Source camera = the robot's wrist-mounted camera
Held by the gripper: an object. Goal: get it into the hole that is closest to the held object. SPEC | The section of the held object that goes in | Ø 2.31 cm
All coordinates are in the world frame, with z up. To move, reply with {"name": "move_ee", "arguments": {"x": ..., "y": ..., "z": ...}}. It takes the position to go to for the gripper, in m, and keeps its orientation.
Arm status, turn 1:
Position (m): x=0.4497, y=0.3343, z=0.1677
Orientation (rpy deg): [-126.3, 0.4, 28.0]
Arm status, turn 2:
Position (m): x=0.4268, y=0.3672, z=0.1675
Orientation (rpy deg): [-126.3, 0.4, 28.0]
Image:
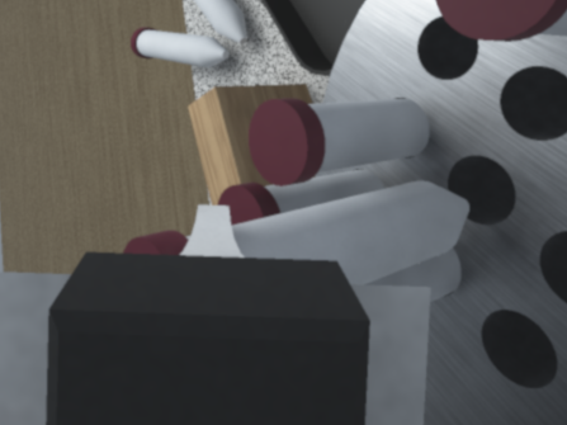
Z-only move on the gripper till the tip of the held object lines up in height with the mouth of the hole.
{"name": "move_ee", "arguments": {"x": 0.4268, "y": 0.3672, "z": 0.1603}}
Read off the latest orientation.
[-126.3, 0.4, 28.0]
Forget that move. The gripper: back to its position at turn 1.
{"name": "move_ee", "arguments": {"x": 0.4497, "y": 0.3343, "z": 0.1677}}
